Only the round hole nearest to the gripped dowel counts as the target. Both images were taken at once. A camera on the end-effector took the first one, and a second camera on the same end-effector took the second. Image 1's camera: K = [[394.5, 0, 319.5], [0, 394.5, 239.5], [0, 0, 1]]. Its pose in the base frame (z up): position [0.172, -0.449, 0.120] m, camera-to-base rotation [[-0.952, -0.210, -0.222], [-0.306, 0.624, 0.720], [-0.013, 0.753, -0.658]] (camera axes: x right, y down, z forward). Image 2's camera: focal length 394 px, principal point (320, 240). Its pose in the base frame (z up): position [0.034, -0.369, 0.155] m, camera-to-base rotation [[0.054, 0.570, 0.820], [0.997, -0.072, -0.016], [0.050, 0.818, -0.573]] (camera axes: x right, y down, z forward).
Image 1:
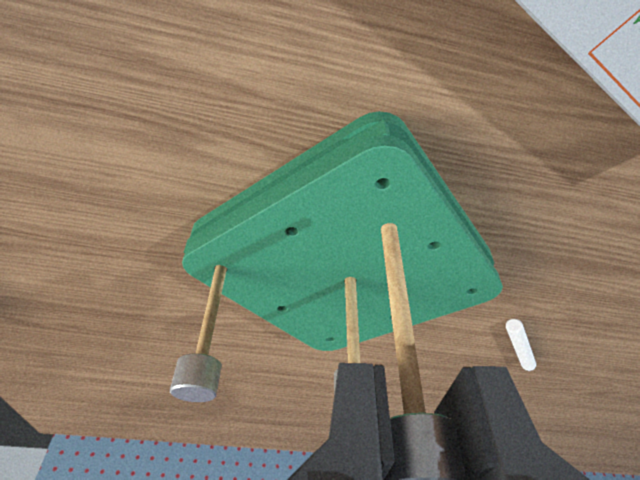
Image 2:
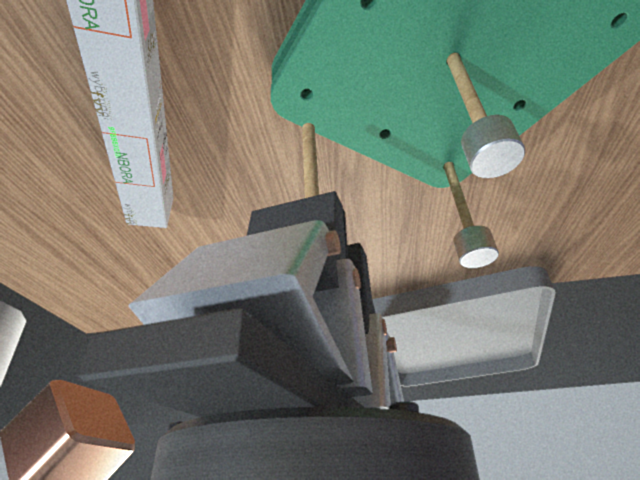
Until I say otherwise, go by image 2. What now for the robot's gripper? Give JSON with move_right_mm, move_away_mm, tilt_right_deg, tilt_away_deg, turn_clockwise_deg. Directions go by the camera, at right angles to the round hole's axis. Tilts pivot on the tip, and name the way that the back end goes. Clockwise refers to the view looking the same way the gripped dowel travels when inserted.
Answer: {"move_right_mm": 0.0, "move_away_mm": 0.0, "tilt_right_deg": 0, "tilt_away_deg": 0, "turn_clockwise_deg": 0}
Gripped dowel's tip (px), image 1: (388, 228)
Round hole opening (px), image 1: (382, 184)
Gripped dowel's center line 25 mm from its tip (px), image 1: (398, 300)
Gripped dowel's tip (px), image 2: (308, 128)
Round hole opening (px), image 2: (306, 94)
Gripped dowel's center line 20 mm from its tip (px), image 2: (310, 167)
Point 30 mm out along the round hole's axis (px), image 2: (309, 147)
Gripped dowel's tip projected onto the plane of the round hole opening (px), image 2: (306, 94)
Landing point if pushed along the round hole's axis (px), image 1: (382, 184)
